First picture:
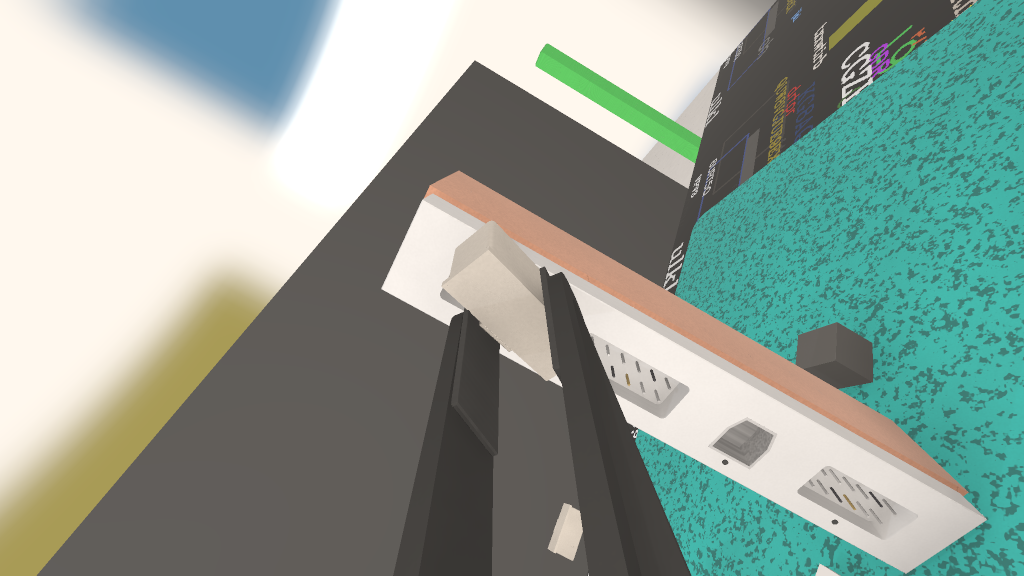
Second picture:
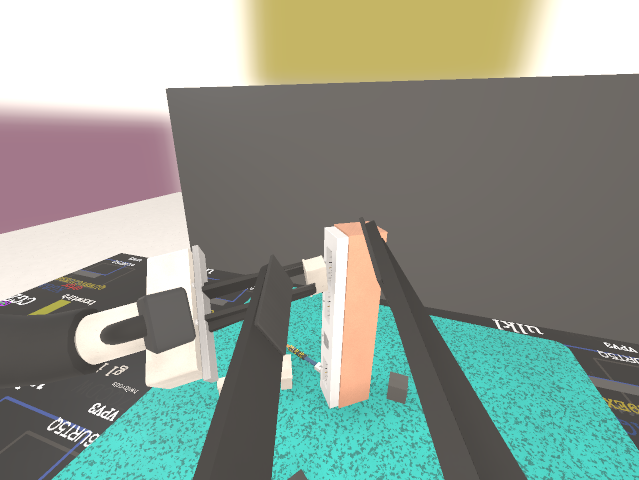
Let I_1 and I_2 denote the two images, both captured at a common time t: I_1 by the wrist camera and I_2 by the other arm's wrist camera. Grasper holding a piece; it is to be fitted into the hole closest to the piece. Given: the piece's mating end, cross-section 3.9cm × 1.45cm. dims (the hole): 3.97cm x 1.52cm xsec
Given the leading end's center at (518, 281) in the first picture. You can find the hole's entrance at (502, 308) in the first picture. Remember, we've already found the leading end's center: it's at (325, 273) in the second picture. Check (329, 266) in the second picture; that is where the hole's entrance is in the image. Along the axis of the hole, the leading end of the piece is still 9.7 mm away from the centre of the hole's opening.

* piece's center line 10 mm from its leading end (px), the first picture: (519, 300)
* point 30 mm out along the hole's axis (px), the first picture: (486, 355)
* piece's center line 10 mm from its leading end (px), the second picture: (315, 276)
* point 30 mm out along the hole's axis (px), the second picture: (301, 270)
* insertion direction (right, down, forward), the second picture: [0.94, -0.10, 0.32]
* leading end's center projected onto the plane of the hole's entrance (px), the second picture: (334, 272)
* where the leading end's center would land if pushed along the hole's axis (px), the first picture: (521, 270)
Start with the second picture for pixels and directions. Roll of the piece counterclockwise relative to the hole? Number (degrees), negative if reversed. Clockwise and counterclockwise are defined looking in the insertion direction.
-21
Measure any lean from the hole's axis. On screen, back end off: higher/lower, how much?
Lower, 7°
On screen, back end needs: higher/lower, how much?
Higher, 7°
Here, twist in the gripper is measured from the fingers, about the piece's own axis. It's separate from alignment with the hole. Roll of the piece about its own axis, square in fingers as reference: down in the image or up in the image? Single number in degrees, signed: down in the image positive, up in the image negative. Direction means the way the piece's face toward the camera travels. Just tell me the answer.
-15
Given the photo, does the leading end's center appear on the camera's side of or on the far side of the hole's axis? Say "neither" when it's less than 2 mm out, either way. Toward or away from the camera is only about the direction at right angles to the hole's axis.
camera's side
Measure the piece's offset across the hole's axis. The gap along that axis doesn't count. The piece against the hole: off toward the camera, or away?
toward the camera
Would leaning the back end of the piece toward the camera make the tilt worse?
No
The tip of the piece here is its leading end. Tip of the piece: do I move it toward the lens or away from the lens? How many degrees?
Away from the lens, 10°
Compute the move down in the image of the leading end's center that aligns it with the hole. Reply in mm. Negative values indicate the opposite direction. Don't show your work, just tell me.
-6.0
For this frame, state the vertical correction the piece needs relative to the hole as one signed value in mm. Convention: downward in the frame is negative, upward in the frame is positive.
+6.0 mm
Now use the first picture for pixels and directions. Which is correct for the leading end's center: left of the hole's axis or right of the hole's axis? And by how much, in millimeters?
2.2 mm right
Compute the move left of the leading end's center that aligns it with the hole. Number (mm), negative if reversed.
2.2
